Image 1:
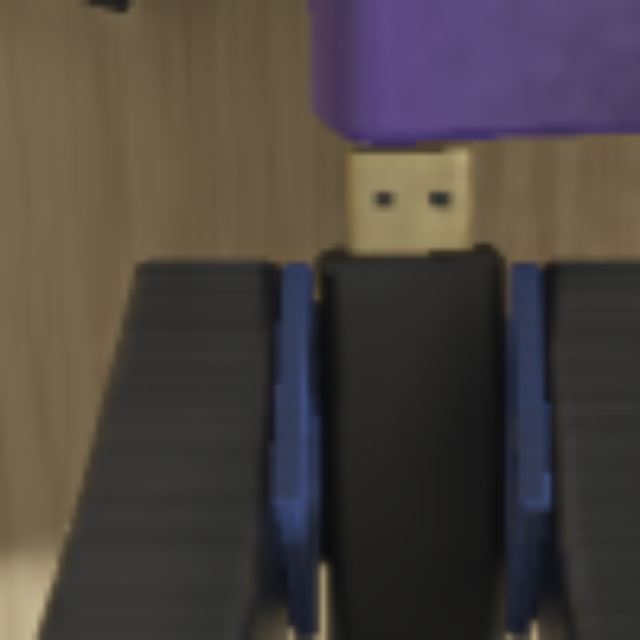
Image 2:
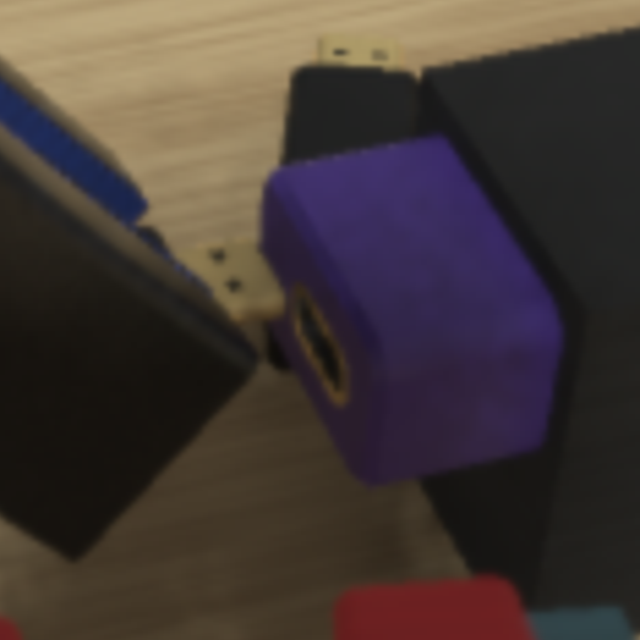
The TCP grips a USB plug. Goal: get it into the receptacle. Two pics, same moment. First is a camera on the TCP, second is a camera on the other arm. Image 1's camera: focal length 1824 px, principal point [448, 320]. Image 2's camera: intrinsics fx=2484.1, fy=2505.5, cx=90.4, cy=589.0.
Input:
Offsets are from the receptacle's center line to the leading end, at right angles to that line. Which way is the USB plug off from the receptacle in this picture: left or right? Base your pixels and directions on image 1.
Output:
left

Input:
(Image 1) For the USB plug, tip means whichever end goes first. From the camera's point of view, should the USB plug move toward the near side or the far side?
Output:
Toward the far side.
